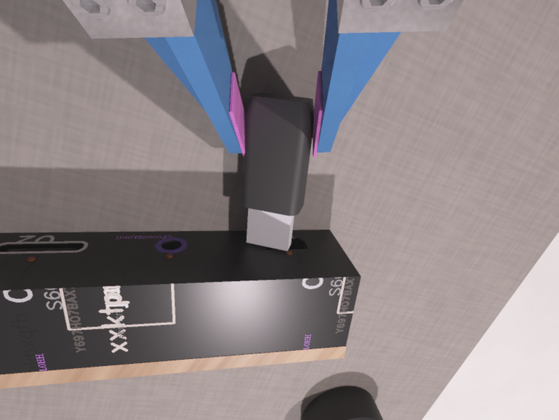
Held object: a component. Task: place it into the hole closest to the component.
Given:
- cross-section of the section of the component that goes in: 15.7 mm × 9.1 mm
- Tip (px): [270, 241]
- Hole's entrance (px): [285, 243]
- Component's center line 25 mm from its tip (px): [275, 178]
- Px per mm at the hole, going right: 2.6
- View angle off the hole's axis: 61°
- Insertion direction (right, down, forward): [-0.09, 0.91, 0.41]
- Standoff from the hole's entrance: 0.8 mm
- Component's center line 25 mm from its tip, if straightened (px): [275, 178]
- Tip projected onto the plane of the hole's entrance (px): [269, 243]

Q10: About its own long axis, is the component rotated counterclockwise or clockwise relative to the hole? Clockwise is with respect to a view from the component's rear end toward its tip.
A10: Clockwise

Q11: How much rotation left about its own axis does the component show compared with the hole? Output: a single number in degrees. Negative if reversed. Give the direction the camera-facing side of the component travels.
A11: 25

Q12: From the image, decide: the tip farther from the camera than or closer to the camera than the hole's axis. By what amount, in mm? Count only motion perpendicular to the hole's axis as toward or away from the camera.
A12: 1.3 mm closer

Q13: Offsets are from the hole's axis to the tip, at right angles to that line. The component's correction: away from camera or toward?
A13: Away from the camera.

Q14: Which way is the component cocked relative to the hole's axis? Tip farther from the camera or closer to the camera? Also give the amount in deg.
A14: 0°

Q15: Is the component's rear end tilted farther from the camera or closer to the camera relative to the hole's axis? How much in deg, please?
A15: 0°

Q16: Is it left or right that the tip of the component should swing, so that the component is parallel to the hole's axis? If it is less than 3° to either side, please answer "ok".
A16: ok
